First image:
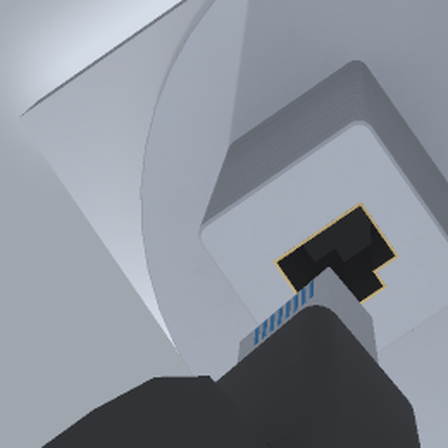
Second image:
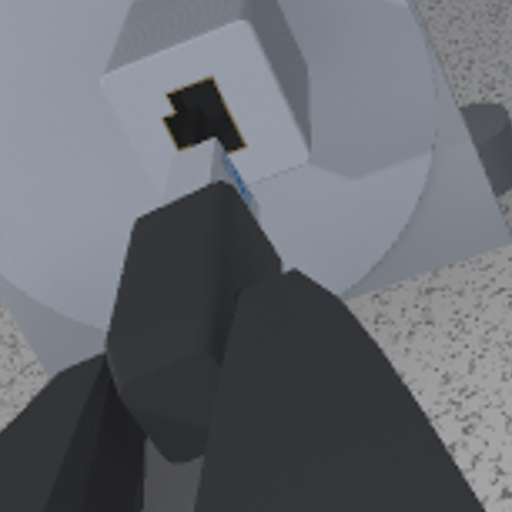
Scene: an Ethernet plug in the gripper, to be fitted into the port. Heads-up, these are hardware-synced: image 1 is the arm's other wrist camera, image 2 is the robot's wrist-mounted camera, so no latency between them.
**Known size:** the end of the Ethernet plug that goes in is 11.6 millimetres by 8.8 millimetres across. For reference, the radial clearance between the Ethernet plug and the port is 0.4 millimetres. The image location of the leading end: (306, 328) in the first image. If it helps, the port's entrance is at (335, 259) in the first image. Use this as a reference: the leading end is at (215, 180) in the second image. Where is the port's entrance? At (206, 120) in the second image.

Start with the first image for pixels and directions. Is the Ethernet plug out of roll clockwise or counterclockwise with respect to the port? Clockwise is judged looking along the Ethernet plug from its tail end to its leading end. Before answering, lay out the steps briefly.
Across its leading end, its midline runs from (261, 365) to (350, 290)
Matched to the port, that would run from (258, 361) to (353, 295)
So it's rolled about 5° counterclockwise
=> counterclockwise

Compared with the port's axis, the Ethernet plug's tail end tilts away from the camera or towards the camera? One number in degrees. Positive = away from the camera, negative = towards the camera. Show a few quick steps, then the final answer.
Leading end at (306, 328)
10 mm back along its center line: (306, 379)
If it were straight, that would be at (302, 380)
The difference has a component of 1.0 px towards the camera
At about 11.07 px/mm, that's 1.0 / 11.07 = 0.1 mm
Its tail end leans asin(0.1 / 10) = 1° that way, so its leading end points away from the camera
=> -1

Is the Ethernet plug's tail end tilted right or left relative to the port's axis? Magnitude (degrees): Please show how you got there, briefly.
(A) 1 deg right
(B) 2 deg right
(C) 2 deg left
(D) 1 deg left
Leading end at (306, 328)
10 mm back along its center line: (306, 379)
If it were straight, that would be at (302, 380)
The difference has a component of 3.8 px right
At about 11.11 px/mm, that's 3.8 / 11.11 = 0.3 mm
Its tail end leans asin(0.3 / 10) = 2° that way, so its leading end points left
=> B

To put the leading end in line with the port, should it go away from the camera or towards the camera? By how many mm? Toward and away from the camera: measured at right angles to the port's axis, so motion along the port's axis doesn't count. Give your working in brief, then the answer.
The first image: leading end at (306, 328), port at (335, 259)
The second image: leading end at (215, 180), port at (206, 120)
Let g be the gap along the axis, d the offset away from the first image's camera, and s the offset to the right in the first image
s ≈ -2.9 mm
In the first image it looks 6.5 mm out along the axis: 0.38 g + 0.93 d + 0.03 s = 6.5
In the second image it looks 7.5 mm out along the axis: 0.43 g - 0.08 d + 0.9 s = 7.5
Solving: g = 23.1 mm, d = -2.3 mm
=> 2.3 mm away

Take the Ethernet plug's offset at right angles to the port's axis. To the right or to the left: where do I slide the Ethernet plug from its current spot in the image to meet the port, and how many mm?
To the right, 2.9 mm

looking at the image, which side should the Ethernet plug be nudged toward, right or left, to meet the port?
right

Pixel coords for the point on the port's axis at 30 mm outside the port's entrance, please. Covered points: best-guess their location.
(333, 389)

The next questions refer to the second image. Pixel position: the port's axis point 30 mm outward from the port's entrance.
(189, 222)

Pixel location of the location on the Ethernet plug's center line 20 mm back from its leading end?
(205, 269)

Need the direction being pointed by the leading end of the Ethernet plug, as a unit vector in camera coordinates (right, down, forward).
[0.06, -0.39, 0.92]

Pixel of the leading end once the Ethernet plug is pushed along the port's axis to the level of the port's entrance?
(225, 107)

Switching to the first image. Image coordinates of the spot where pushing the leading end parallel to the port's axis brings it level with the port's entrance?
(312, 239)
